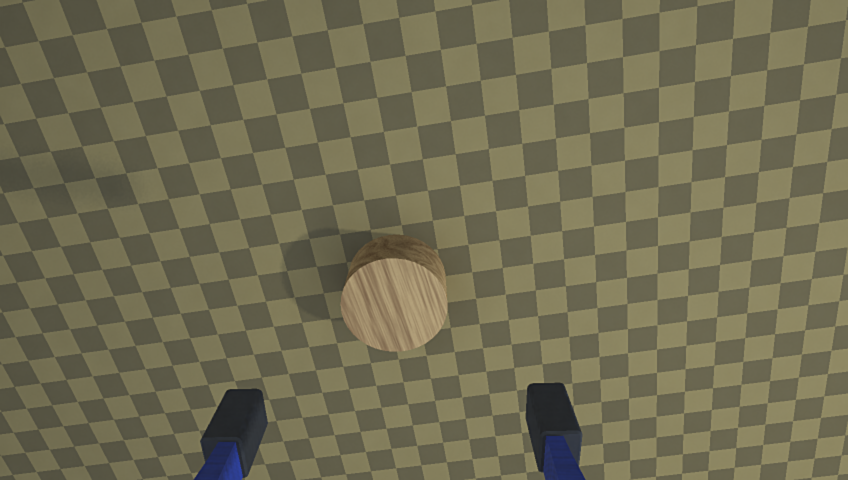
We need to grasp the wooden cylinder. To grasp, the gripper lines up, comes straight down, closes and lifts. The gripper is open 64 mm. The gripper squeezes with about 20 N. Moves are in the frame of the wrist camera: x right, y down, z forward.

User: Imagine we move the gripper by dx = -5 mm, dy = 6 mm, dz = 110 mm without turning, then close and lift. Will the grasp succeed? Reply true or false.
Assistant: false

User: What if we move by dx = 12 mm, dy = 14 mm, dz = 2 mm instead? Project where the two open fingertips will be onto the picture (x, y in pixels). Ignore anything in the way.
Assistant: (315, 459) and (573, 454)

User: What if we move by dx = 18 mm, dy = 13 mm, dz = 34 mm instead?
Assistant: (356, 415) and (564, 411)

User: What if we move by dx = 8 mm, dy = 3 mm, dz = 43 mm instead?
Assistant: (329, 375) and (526, 371)

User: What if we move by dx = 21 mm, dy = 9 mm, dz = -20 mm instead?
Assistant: (335, 479) and (643, 474)
